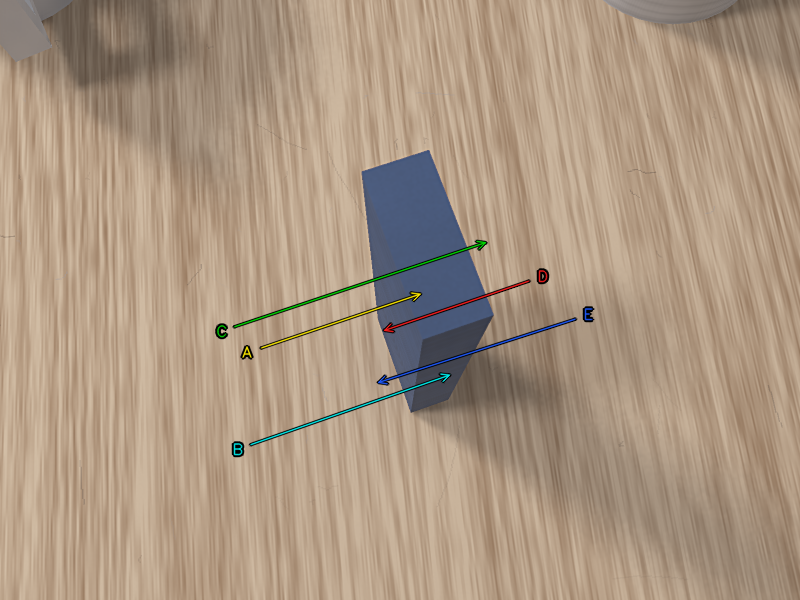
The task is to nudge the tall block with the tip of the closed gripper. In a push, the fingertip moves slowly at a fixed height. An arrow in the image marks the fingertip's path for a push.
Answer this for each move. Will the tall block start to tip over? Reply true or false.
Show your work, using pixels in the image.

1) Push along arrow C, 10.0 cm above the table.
Center of mass: [417, 318]
Path: [234, 326] to [485, 242]
The push is 10.0 cm up, and the edge of the base is 0.6 cm past the center of mass.
Tipping takes table friction over about 0.1, and most tables have more.
Answer: true
